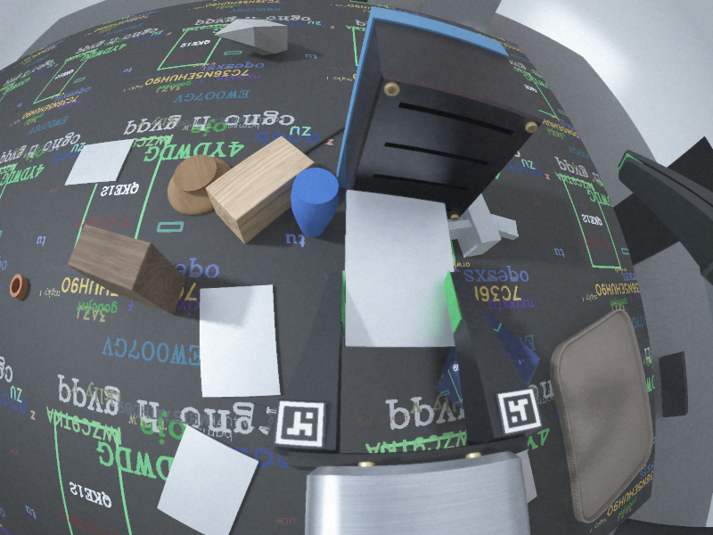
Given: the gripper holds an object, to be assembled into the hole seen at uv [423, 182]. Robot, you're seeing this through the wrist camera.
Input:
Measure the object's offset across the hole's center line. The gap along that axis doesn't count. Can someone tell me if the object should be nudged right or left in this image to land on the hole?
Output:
It should be nudged right.

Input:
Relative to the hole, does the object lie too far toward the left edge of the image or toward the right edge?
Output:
It lies too far toward the left edge.

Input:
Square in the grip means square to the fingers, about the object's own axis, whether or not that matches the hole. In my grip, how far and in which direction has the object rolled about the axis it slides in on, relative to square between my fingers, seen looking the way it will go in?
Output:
12° clockwise

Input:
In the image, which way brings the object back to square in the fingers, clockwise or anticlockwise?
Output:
anticlockwise

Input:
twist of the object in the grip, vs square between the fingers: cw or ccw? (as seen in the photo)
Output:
cw

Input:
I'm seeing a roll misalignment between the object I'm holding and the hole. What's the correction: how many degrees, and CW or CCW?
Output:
2° CCW

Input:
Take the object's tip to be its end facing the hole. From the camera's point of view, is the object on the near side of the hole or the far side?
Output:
The far side.
